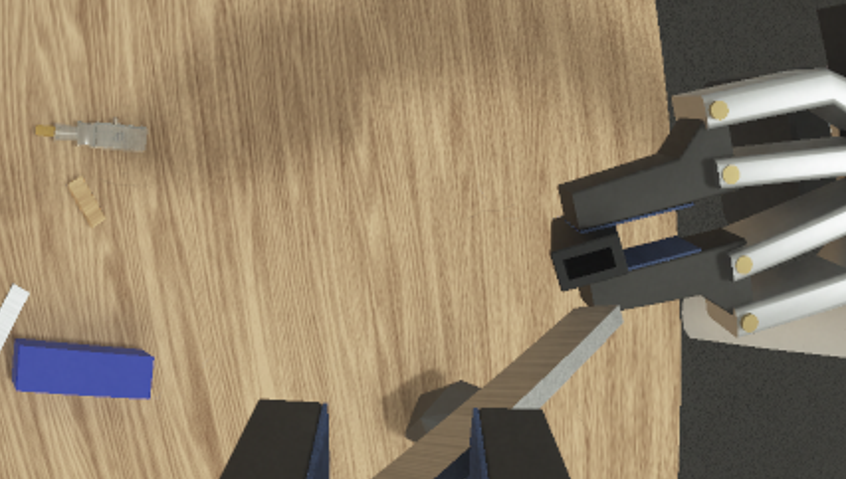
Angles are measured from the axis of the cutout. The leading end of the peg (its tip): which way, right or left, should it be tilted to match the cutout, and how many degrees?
Left, 30°

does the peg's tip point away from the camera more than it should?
no

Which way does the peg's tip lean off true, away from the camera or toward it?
Toward

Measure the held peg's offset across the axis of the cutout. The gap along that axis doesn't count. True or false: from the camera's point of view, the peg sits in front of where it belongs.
False

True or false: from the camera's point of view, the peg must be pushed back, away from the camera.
False

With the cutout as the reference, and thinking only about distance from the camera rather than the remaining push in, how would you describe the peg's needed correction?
Closer to the camera
